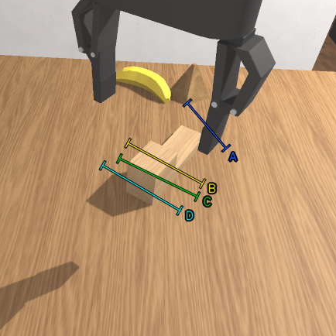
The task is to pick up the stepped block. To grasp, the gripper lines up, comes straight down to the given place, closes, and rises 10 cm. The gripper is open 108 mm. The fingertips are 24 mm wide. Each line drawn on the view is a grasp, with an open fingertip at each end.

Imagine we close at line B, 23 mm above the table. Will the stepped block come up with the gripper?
Yes
